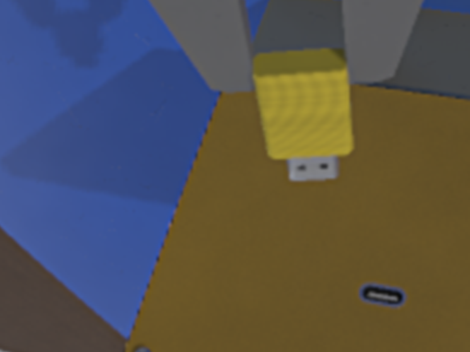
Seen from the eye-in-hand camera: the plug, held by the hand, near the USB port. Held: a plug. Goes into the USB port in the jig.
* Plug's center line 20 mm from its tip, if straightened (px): (295, 104)
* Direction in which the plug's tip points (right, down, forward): [0.09, 0.64, 0.76]
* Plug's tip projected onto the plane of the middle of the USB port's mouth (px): (344, 289)
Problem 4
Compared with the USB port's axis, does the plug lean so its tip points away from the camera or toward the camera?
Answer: Toward
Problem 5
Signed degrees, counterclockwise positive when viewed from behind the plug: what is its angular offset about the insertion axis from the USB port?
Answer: +16
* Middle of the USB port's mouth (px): (382, 295)
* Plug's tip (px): (314, 174)
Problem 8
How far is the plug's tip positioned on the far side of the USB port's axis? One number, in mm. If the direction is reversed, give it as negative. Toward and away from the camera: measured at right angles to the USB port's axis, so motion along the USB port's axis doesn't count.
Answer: 3
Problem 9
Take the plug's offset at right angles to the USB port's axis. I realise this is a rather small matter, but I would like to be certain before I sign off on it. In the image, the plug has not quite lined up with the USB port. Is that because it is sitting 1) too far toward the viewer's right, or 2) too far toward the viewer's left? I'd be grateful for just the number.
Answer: 2
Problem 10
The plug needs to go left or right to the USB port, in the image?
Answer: Right
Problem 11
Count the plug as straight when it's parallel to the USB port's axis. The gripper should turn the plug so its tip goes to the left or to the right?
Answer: So the tip goes to the right.
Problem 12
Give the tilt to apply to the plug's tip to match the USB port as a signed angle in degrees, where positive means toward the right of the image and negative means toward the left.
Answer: +4°
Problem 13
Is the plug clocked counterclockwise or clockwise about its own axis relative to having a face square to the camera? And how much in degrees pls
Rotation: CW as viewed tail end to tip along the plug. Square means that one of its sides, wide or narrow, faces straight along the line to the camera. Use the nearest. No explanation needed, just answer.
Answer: Clockwise, 5°
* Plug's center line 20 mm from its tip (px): (302, 85)
